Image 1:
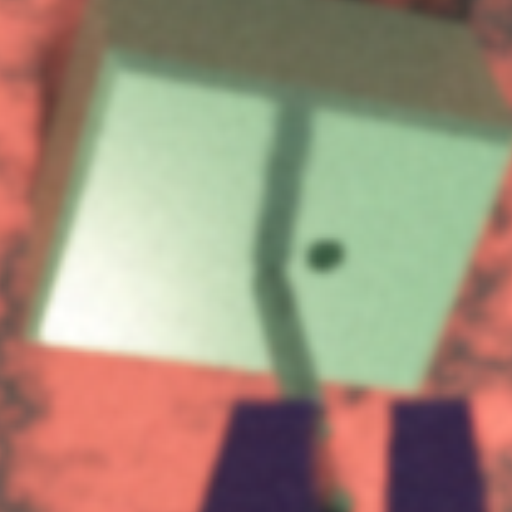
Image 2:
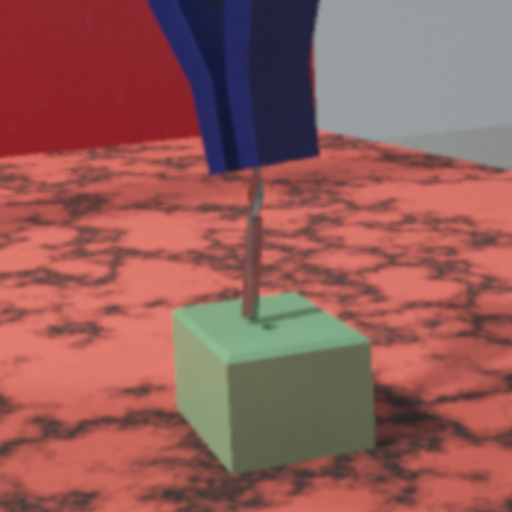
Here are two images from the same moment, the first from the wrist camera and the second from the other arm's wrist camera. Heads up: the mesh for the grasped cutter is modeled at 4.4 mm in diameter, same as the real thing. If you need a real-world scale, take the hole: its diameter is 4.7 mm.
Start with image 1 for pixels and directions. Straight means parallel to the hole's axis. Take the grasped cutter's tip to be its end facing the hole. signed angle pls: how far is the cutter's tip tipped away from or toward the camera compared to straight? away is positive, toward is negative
+6°
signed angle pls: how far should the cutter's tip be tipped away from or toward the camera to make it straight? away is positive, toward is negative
-6°
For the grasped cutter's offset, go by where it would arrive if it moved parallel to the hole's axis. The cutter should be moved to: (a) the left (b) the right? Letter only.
b
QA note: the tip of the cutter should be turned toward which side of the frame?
Right
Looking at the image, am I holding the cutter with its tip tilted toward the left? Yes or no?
Yes
